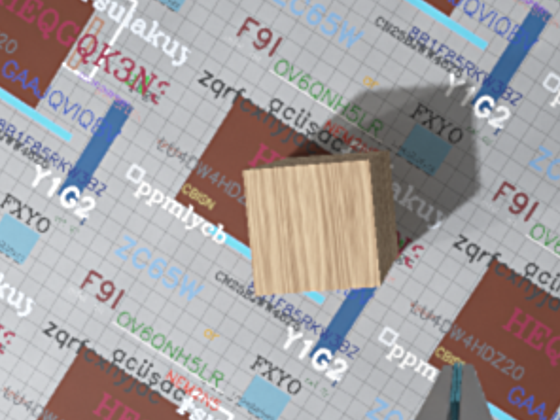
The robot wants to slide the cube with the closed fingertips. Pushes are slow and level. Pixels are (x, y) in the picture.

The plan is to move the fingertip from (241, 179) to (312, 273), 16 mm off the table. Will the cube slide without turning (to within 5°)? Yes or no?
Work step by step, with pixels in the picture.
In the picture, it goes mostly down.
The center of mass is at (328, 216). Projected to the push's height, it's at (334, 211).
The push's line passes left of the center of mass.
Pushing down, left of the center of mass, turns it counterclockwise.
Answer: No
